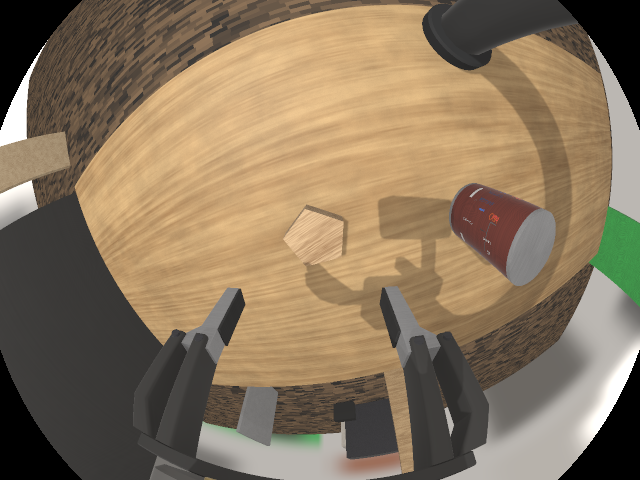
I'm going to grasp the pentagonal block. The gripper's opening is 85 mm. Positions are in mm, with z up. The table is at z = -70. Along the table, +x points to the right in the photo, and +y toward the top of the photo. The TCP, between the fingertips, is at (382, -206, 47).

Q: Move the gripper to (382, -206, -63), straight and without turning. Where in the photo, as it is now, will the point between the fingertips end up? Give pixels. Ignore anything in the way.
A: (316, 230)

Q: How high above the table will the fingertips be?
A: 7 mm

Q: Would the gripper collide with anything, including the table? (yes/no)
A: no

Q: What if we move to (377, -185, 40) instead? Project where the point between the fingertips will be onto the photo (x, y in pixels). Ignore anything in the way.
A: (302, 262)

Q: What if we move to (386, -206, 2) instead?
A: (318, 261)
